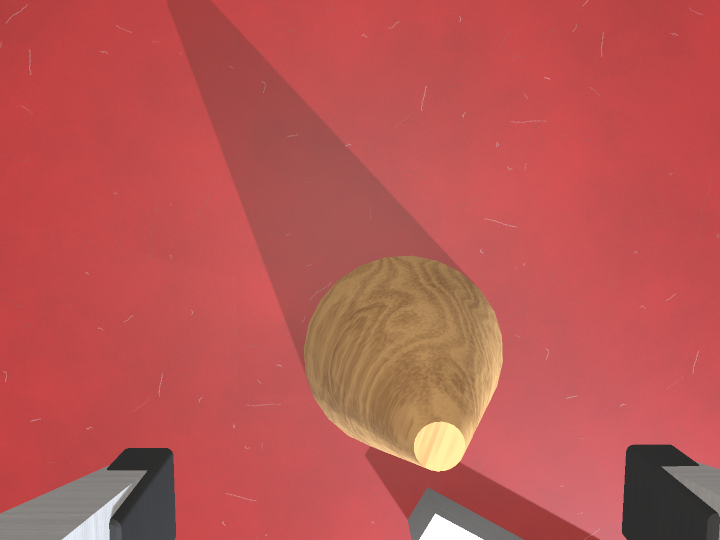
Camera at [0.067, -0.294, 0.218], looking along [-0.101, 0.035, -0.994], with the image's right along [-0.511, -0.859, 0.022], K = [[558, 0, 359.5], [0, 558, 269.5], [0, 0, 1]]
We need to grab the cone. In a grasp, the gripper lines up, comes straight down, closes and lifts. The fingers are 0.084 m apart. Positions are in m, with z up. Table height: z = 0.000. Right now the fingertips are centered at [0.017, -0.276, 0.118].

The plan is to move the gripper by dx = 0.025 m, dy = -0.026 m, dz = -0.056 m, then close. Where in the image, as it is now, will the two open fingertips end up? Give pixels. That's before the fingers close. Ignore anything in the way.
[266, 272] and [564, 272]

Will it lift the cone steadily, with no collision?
No

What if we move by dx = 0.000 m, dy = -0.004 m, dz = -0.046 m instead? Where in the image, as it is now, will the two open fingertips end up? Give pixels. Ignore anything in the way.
[241, 397] and [552, 396]

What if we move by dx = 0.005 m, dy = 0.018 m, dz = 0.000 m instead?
[81, 519] and [529, 515]

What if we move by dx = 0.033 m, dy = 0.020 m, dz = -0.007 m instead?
[4, 387] and [435, 385]
